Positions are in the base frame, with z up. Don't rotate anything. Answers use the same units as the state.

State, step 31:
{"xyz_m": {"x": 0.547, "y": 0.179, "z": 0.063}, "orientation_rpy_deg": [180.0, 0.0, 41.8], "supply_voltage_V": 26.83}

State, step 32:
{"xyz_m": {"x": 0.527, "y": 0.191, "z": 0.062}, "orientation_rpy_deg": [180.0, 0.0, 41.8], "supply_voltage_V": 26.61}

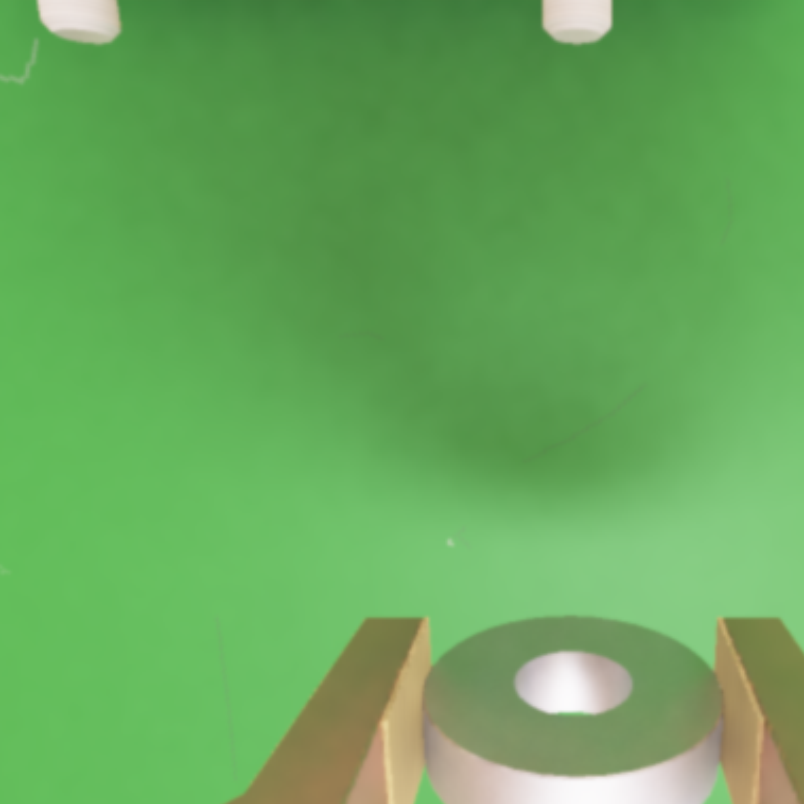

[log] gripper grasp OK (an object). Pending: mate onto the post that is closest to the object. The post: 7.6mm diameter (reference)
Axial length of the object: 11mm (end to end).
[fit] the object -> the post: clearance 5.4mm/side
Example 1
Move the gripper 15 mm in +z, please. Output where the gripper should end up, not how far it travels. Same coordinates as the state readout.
{"x": 0.527, "y": 0.191, "z": 0.077}

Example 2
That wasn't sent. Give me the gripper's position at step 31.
{"x": 0.547, "y": 0.179, "z": 0.063}

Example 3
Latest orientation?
[180.0, 0.0, 41.8]
